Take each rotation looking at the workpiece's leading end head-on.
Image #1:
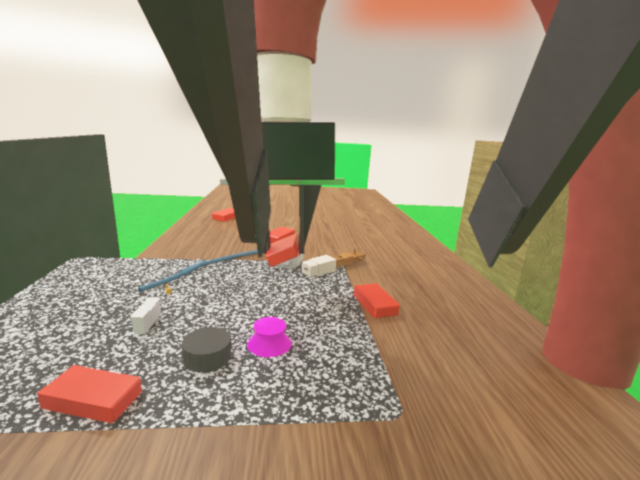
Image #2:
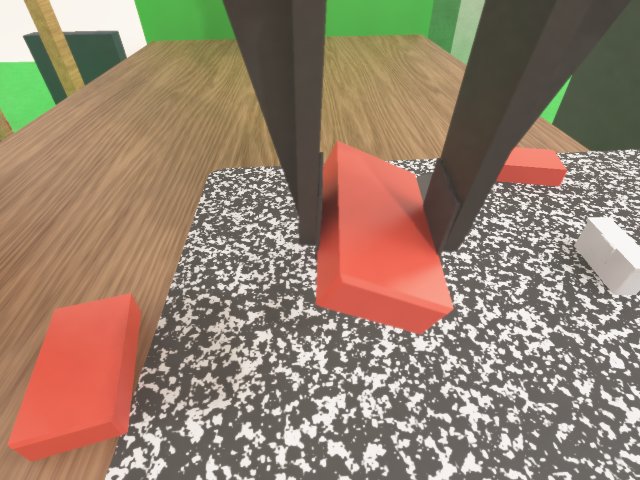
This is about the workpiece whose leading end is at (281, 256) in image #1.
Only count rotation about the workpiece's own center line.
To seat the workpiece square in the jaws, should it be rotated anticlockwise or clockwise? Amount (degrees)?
Clockwise, 22°
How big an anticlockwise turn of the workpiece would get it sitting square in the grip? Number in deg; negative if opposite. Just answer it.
-22
